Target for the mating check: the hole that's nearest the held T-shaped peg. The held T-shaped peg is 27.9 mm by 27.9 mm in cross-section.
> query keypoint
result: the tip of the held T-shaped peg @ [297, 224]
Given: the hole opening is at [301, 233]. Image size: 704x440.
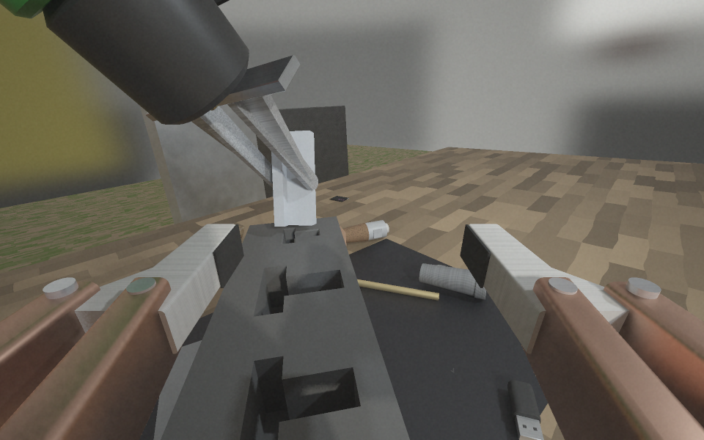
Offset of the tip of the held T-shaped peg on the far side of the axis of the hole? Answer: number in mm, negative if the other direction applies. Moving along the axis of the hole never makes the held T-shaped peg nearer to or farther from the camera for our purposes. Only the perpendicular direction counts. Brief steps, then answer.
Lower end at [297, 224], hole at [301, 233]
Gap along the axis ≈ 6.6 mm
Pushed straight in, it lands at [298, 231]
Its miss has a component of 2.5 px further from the camera
Scale that way ≈ 0.48 px/mm
Offset = 2.5 / 0.48 = 5.2 mm
Final answer: 5.2
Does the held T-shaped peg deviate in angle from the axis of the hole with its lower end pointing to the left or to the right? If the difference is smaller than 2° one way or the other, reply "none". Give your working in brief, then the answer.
Lower end at [297, 224]
50 mm back along its center line: [295, 162]
If it were straight, that would be at [290, 163]
The difference has a component of 5.7 px to the right
At about 1.31 px/mm, that's 5.7 / 1.31 = 4.4 mm
Its top leans asin(4.4 / 50) = 5° that way, so its lower end points to the left
Final answer: left
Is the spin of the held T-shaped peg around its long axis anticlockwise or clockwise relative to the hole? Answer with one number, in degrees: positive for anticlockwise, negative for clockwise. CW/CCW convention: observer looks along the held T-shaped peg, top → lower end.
-19
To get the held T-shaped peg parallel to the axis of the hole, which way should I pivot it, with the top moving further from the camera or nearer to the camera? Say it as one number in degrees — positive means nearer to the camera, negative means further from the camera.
14
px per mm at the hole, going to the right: 1.3
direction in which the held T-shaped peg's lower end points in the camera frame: [0.01, 0.99, 0.11]
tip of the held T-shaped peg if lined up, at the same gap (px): [300, 226]
